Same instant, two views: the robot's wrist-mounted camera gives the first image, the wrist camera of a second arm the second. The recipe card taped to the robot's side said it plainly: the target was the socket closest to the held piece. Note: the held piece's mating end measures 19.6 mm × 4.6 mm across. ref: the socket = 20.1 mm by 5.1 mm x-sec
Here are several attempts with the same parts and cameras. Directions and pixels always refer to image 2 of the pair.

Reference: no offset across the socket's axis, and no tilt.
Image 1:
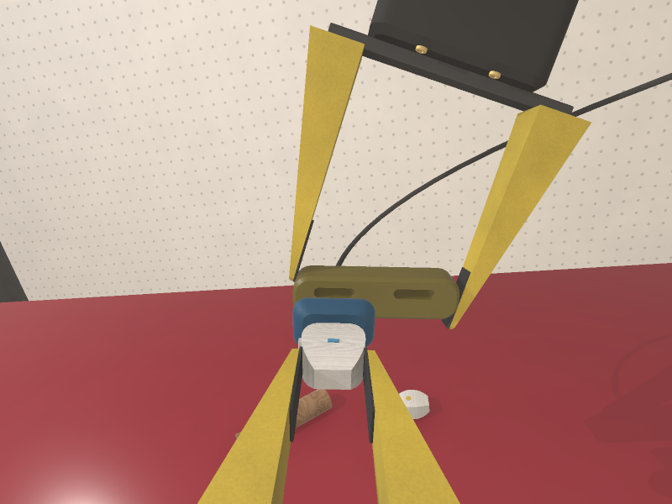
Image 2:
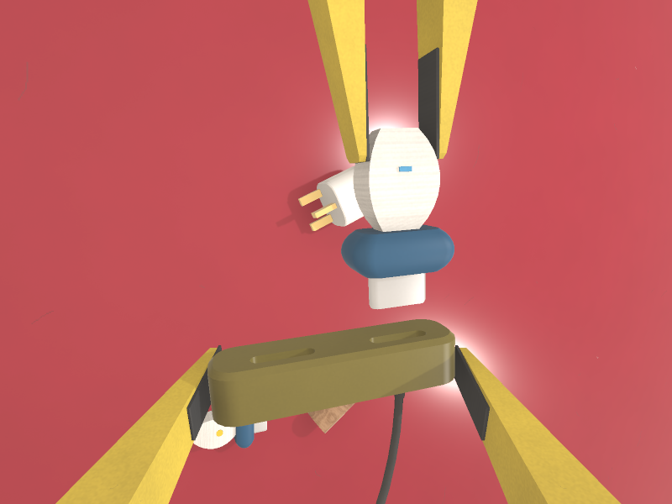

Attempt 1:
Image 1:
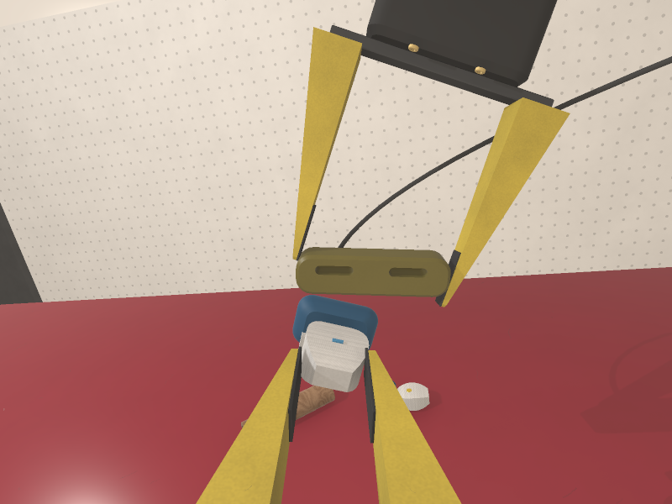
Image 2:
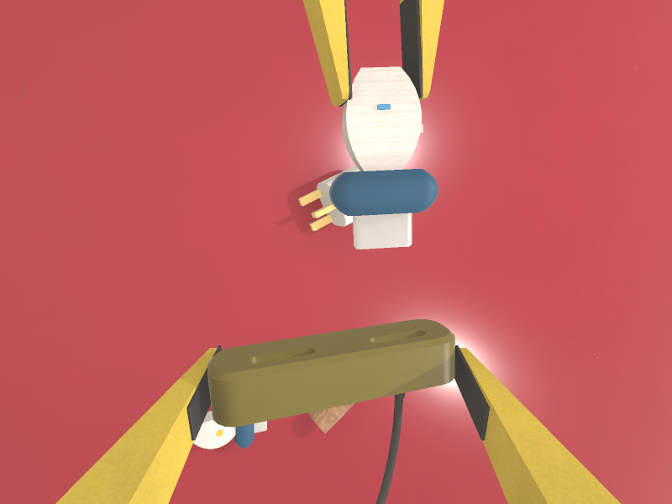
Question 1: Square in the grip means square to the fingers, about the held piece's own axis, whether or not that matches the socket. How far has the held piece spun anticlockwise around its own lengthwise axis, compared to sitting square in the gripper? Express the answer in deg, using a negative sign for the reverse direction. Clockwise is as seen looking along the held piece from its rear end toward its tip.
-12

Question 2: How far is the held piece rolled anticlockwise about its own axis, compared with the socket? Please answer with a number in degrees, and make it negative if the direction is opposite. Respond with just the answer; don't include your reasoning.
-12

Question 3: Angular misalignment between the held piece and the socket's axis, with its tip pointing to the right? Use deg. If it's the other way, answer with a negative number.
0
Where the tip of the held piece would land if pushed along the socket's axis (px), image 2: (385, 330)

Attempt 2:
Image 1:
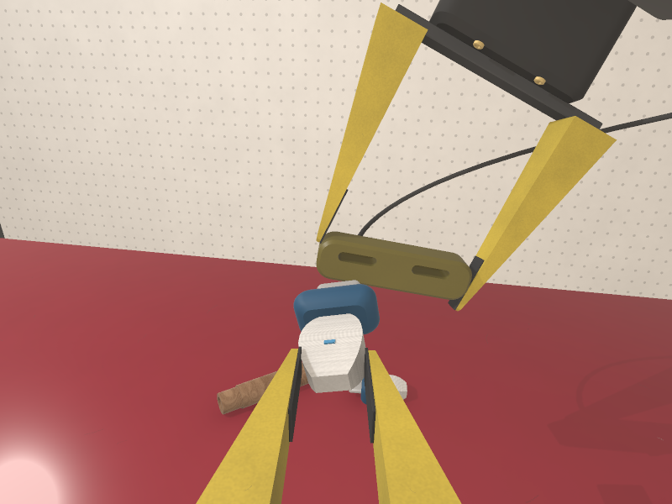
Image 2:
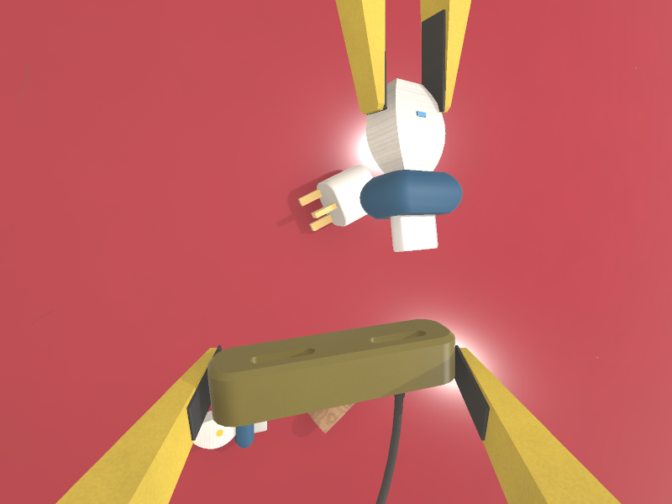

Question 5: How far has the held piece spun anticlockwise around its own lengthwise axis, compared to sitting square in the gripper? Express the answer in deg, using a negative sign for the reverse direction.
11

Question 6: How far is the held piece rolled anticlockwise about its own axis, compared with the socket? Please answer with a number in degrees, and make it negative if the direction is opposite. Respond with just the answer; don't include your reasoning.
20

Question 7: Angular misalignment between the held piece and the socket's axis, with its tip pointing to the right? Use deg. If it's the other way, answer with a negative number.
4
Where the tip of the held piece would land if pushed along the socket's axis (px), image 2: (417, 328)

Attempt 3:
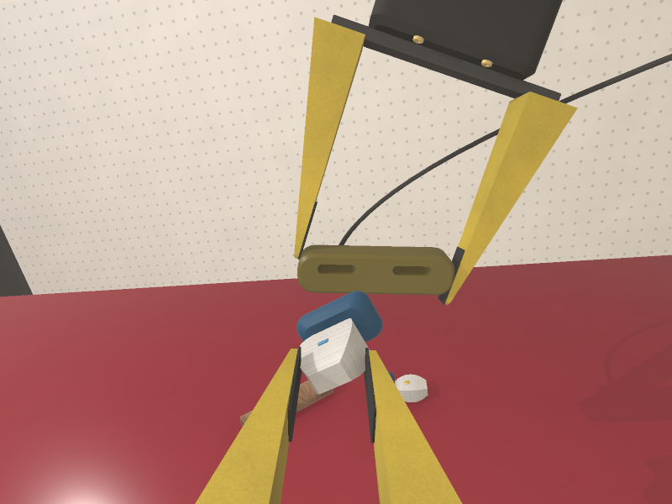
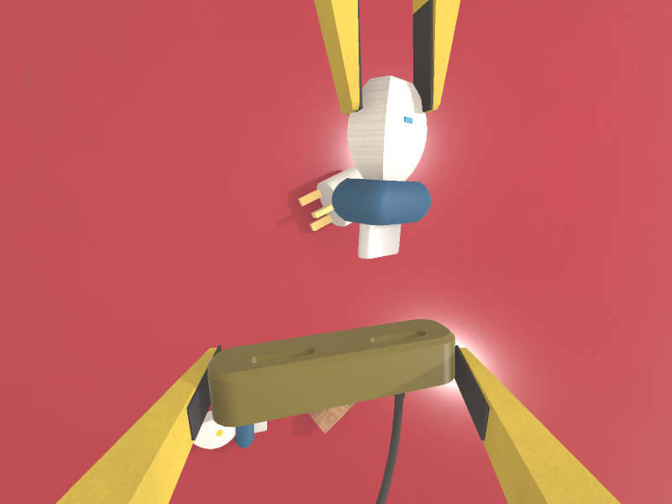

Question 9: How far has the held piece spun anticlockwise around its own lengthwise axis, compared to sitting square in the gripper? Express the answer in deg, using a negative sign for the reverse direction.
30

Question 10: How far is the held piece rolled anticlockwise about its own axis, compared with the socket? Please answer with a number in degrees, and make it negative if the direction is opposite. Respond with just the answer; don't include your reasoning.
31

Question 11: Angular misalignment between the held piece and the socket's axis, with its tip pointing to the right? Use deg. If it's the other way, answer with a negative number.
-6
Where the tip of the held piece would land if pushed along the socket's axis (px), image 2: (381, 329)

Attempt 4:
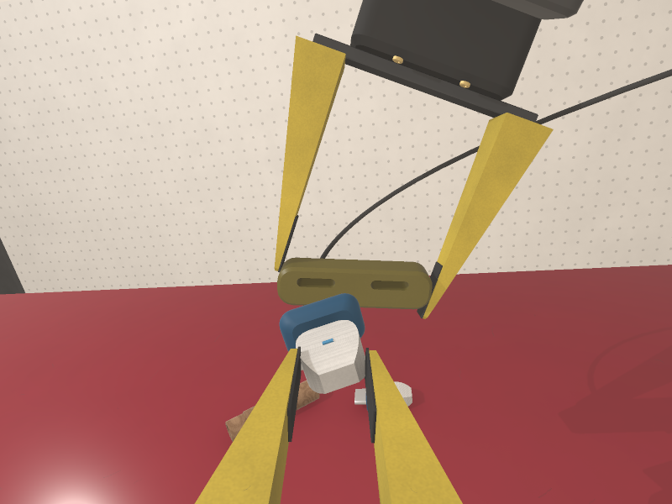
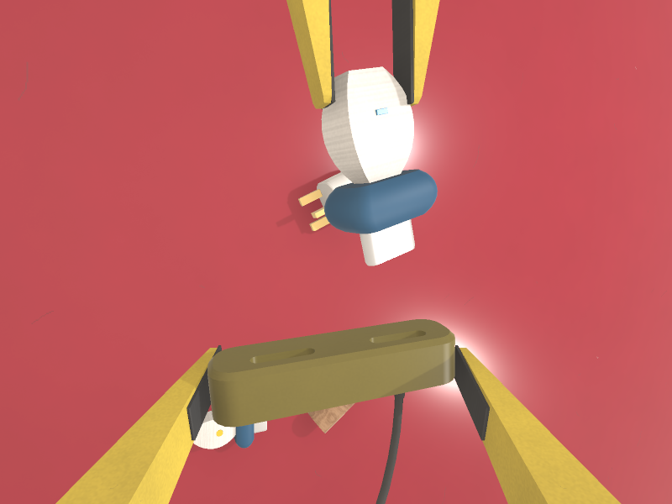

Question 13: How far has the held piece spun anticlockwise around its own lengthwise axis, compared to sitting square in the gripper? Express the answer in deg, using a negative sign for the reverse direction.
16

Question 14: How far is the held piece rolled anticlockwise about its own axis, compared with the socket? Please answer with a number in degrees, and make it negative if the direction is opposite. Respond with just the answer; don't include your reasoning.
17

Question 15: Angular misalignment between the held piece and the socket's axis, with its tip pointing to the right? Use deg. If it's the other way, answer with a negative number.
8
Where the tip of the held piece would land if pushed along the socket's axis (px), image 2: (393, 337)
